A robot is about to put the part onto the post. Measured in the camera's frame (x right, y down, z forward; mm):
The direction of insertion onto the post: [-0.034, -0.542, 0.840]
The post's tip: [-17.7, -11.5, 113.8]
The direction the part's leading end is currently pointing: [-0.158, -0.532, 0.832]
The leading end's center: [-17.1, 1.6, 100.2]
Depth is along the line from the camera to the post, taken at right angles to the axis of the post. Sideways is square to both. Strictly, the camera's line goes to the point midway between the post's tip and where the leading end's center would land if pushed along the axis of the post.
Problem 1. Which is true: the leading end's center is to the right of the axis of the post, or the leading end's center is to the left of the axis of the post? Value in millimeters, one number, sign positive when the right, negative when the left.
0.9
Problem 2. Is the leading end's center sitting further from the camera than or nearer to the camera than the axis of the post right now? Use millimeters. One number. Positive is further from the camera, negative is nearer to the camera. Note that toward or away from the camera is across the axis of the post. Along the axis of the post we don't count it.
3.5
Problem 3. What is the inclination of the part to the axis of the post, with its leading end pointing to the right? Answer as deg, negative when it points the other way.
-7
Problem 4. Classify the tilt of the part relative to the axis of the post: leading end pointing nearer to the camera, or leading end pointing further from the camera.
Further
